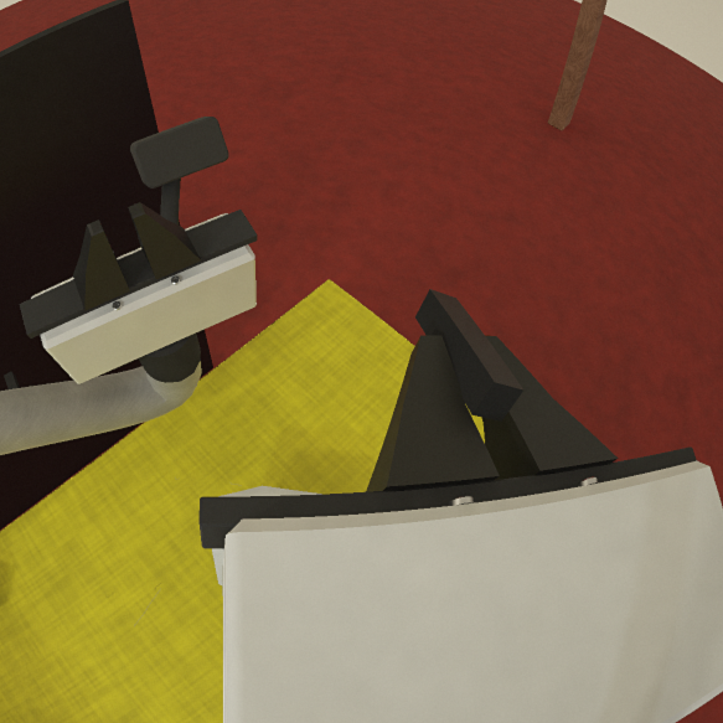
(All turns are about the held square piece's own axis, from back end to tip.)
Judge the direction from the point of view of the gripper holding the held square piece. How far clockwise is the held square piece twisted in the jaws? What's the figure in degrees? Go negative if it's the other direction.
16
